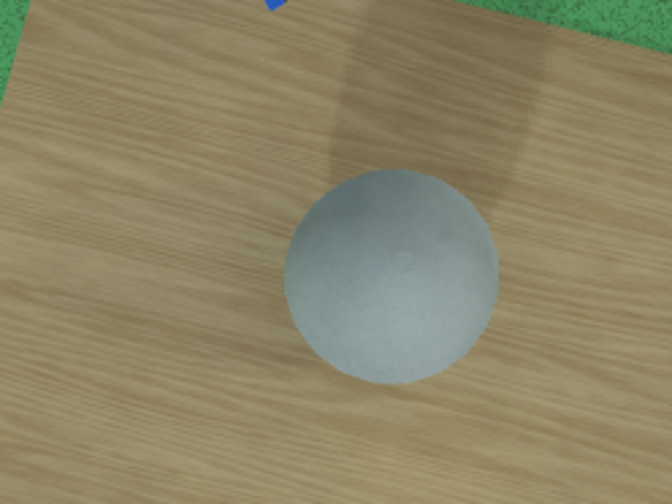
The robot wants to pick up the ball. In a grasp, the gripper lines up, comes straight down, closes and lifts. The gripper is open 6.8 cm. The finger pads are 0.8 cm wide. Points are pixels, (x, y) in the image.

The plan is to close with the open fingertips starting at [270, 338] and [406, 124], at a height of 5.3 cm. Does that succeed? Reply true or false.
false
